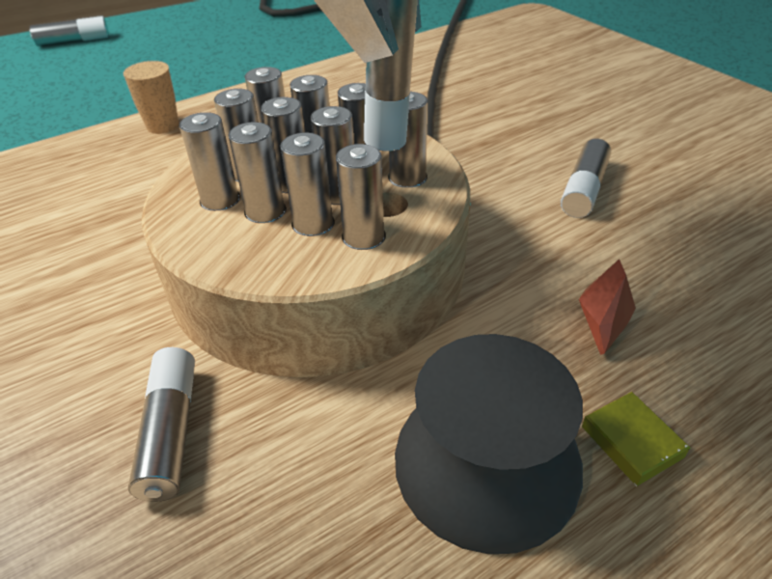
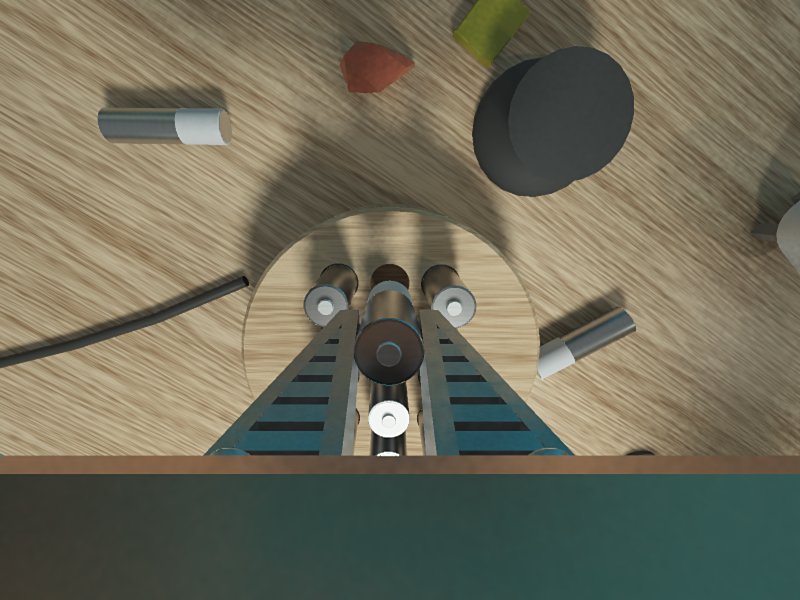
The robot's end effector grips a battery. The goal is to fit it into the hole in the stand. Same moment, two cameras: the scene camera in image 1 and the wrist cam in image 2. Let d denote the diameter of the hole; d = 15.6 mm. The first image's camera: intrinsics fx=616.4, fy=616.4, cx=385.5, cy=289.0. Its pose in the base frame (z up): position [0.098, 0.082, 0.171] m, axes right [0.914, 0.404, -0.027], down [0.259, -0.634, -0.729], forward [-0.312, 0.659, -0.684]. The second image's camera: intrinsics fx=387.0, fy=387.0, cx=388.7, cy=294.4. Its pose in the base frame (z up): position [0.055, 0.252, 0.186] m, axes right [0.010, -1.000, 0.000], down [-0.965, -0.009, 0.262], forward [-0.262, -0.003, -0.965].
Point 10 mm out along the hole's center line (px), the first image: (386, 181)
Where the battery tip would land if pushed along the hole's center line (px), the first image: (387, 204)
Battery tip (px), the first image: (385, 140)
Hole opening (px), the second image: (389, 283)
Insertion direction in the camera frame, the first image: [0.03, 0.73, 0.68]
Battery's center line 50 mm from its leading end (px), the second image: (388, 352)
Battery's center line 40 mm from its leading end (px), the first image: (391, 20)
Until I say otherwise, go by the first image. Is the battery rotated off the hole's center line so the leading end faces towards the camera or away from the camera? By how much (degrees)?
Away, 1.6°
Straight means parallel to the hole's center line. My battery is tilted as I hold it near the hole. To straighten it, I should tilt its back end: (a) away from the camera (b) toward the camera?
a
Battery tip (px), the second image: (389, 302)
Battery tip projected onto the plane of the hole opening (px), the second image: (389, 283)
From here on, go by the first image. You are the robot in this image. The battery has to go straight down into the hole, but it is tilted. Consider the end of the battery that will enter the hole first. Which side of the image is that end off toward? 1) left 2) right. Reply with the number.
1
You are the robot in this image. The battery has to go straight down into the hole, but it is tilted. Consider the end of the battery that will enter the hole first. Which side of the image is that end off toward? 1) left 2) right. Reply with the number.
1
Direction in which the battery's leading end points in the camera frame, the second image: [0.01, -0.19, 0.98]
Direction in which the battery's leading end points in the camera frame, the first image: [-0.05, 0.71, 0.70]
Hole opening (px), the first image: (387, 204)
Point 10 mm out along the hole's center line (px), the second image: (389, 289)
